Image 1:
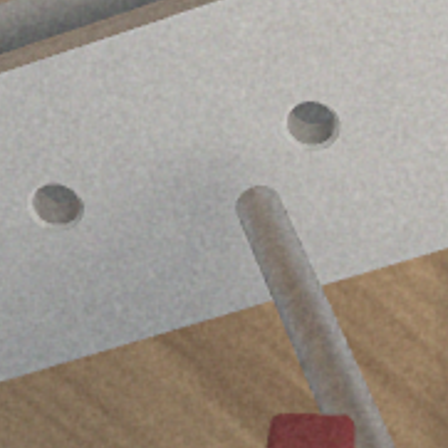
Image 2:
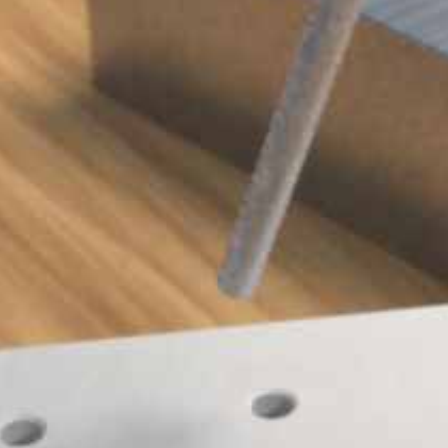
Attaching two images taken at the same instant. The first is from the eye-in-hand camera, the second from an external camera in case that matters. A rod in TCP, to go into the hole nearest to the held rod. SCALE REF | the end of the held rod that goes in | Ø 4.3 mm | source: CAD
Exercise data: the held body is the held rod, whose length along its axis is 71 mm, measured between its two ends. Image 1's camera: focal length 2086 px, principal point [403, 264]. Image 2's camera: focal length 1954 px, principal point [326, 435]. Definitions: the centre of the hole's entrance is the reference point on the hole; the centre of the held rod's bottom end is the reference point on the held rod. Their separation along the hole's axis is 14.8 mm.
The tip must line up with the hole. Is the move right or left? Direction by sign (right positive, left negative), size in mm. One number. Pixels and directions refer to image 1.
3.8

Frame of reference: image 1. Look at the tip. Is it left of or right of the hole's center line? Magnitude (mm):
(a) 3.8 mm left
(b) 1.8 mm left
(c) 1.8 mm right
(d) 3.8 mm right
a

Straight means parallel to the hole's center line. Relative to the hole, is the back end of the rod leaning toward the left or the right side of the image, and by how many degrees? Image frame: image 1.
Toward the right side, 18 degrees

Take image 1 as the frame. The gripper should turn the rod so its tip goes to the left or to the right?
So the tip goes to the right.

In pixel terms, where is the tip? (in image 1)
[258, 205]

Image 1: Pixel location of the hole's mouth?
[310, 125]

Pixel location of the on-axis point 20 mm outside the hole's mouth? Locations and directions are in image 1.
[296, 237]

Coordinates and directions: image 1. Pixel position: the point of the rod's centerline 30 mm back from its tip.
[343, 399]

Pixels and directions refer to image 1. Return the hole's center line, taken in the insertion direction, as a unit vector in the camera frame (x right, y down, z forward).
[0.03, -0.55, 0.83]

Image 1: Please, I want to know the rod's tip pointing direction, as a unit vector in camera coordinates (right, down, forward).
[-0.28, -0.54, 0.80]

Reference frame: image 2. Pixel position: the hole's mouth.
[271, 403]

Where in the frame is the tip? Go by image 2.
[235, 286]

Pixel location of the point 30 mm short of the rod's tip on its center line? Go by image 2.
[322, 47]

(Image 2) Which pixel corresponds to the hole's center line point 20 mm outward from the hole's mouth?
[270, 248]

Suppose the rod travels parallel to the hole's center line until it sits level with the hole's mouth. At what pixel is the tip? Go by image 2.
[238, 398]

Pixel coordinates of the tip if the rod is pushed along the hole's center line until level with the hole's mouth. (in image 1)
[271, 124]
